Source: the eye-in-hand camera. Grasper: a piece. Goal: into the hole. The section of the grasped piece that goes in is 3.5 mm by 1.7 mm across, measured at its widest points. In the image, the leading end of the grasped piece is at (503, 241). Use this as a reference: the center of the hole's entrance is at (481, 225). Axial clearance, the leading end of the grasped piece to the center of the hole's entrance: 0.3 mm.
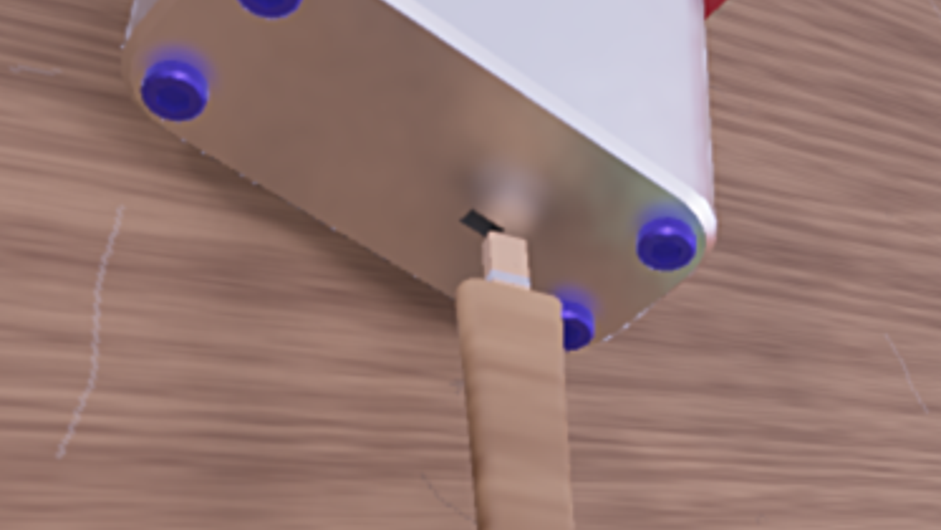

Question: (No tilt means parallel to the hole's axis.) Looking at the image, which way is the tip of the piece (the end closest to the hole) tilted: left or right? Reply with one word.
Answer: left
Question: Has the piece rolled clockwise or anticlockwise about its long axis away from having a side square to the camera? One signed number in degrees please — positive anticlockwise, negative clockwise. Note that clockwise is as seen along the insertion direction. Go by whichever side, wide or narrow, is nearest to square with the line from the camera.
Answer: -25.3
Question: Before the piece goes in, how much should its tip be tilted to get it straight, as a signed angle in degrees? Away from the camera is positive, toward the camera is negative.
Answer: +3.6°
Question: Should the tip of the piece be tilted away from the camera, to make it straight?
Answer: Yes
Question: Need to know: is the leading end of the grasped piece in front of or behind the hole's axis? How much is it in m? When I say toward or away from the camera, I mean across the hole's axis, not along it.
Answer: 0.0015 m behind
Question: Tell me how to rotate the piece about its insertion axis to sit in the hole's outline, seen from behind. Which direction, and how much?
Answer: Clockwise, 16.6 degrees
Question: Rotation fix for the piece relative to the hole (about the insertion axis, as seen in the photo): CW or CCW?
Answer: CW
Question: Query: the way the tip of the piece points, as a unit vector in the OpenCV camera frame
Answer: [-0.09, -0.80, 0.59]
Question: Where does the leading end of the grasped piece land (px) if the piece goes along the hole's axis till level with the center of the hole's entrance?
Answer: (504, 238)
